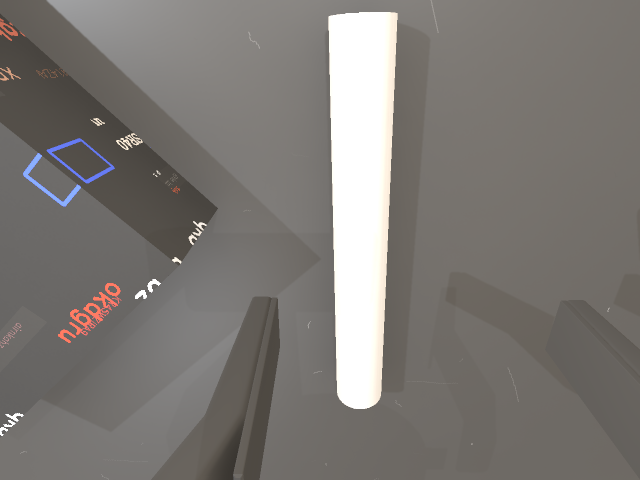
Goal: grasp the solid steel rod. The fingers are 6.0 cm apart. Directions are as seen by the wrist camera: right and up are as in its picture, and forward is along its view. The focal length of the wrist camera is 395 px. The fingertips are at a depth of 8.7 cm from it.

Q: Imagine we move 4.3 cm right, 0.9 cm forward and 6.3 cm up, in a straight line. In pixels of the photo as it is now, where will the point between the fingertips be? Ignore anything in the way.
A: (581, 55)

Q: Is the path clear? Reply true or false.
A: true

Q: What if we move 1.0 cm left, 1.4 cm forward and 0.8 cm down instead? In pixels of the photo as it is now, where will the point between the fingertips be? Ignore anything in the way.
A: (361, 343)

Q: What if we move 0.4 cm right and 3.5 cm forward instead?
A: (398, 299)

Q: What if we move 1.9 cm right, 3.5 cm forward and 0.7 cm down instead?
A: (448, 322)
